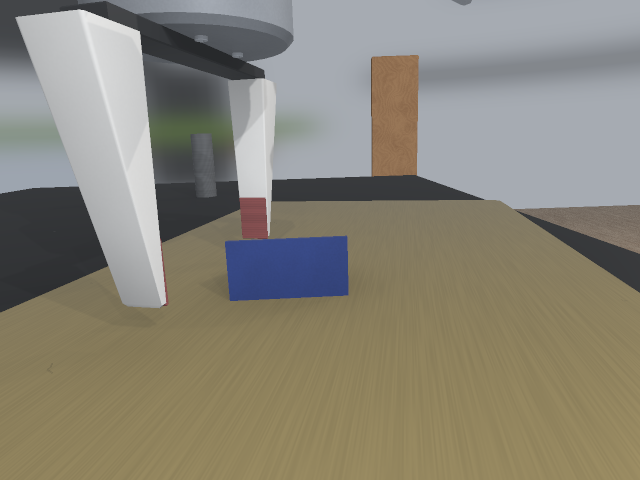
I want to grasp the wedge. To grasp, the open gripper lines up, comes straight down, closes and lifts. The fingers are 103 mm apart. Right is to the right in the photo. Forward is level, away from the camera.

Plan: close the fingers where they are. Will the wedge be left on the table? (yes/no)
yes
